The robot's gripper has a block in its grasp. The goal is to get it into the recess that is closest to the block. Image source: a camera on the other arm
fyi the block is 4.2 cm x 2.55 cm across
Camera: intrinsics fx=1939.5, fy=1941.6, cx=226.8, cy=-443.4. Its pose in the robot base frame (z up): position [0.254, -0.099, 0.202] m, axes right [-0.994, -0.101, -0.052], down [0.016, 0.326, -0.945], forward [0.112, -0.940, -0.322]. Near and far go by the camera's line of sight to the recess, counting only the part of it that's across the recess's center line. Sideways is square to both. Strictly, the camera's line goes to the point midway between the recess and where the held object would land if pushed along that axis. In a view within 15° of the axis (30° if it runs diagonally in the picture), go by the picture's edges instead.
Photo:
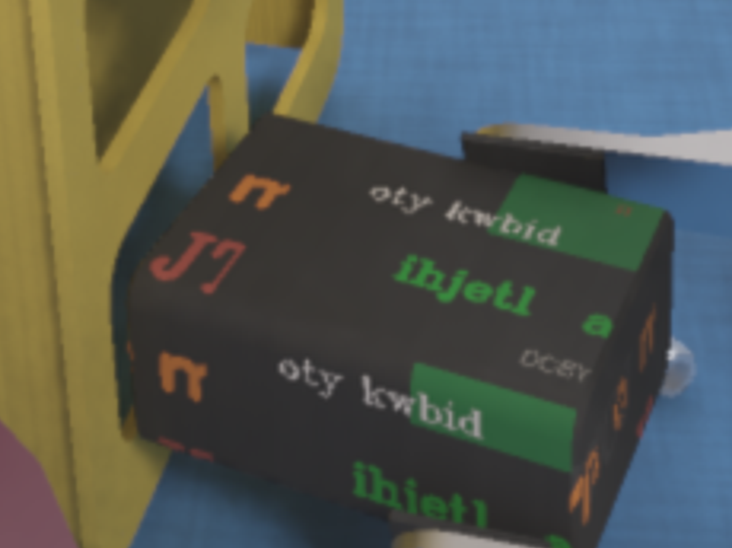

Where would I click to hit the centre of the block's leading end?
[205, 266]
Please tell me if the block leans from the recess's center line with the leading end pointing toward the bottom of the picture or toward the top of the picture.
up
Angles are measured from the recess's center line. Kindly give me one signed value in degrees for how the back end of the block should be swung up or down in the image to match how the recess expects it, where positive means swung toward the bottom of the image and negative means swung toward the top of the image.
-6°
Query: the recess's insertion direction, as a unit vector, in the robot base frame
[0.98, -0.20, 0.00]
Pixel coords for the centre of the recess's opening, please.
[174, 248]
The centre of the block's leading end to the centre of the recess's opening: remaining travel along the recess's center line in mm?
5.1 mm
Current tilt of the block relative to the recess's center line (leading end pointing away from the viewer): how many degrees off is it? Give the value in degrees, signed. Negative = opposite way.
7
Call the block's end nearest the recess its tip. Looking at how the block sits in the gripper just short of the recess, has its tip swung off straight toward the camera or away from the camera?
Its tip has swung 7° away from the camera.
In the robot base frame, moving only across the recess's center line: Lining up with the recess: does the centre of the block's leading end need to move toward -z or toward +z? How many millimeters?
0.0 mm
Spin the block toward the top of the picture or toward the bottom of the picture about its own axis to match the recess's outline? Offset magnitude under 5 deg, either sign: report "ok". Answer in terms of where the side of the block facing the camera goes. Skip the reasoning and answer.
ok
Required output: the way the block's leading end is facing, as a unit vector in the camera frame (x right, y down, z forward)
[-0.89, -0.09, 0.44]
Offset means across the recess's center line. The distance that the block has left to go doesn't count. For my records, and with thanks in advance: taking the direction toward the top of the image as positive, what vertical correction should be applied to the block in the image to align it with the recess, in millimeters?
+1.5 mm
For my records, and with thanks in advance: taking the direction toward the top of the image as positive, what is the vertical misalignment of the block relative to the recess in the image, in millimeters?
-1.5 mm
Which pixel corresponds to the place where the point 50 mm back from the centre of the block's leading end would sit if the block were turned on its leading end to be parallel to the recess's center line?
[586, 329]
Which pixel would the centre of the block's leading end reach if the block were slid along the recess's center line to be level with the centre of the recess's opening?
[169, 260]
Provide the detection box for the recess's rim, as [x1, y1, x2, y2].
[105, 57, 231, 465]
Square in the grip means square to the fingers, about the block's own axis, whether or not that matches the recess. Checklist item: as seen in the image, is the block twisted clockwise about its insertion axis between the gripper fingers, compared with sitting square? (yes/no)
Yes
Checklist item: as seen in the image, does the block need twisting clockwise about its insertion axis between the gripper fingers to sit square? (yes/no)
No
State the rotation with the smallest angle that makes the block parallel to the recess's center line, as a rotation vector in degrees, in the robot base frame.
[0, 0, 9]
